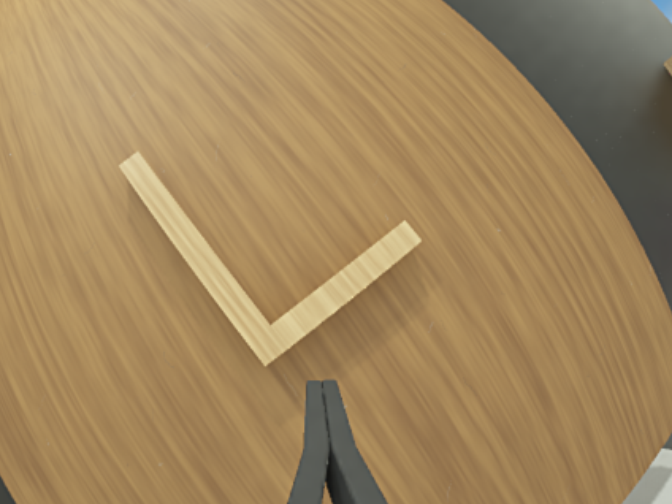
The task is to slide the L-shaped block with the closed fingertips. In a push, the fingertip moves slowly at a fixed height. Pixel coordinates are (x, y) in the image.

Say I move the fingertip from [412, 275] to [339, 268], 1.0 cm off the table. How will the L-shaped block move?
It slides, and turns counterclockwise by about 10° (seen from above).
